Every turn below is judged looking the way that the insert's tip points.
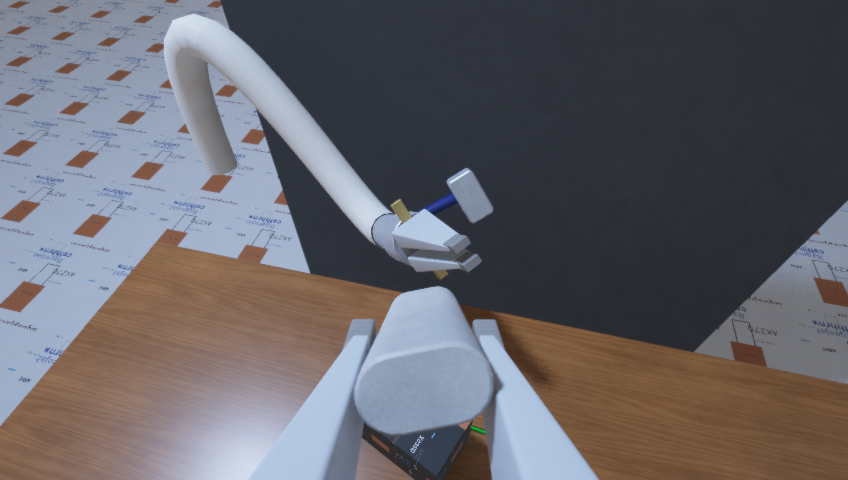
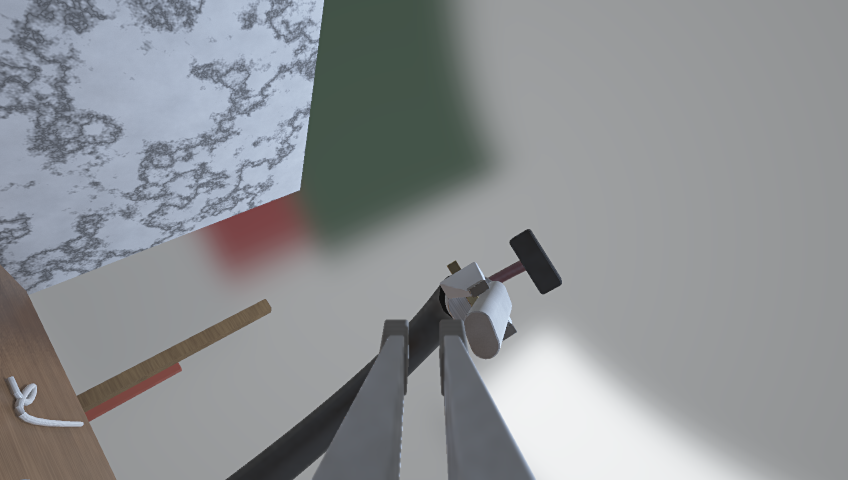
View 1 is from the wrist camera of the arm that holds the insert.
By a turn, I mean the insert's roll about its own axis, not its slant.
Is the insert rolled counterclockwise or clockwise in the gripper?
counterclockwise
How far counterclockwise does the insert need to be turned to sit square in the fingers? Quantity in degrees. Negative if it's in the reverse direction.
-11.2
